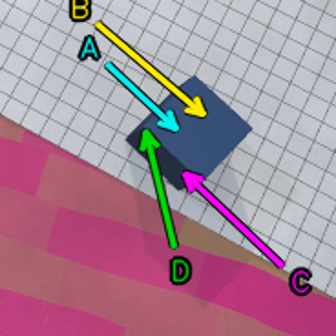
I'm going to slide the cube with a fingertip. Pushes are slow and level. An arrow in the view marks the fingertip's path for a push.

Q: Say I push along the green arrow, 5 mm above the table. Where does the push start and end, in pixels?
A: From [174, 246] to [146, 132]

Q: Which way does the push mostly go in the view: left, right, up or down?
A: up

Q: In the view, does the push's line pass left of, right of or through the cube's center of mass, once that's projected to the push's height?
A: Left of it

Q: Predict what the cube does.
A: It slides, and turns clockwise by about 40° (seen from above).
